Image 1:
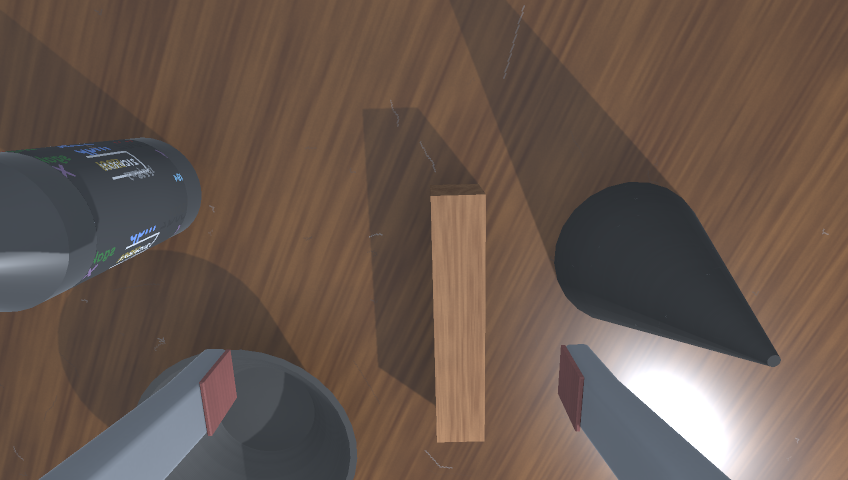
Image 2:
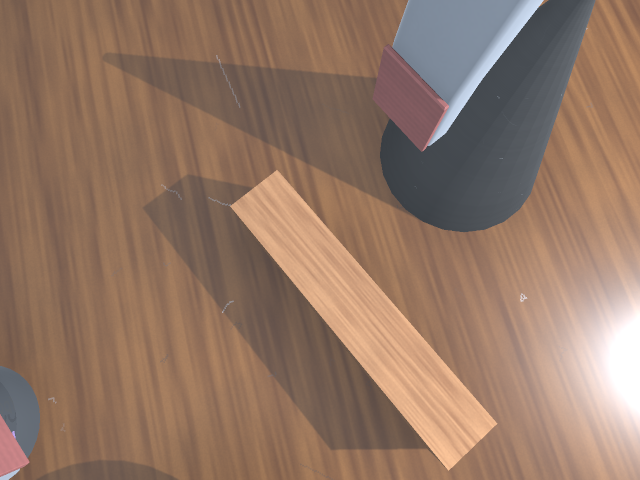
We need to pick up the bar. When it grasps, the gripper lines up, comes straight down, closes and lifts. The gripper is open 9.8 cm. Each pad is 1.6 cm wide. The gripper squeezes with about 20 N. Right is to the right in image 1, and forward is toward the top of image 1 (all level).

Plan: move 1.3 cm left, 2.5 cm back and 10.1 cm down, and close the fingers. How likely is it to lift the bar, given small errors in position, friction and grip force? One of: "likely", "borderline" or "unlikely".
borderline
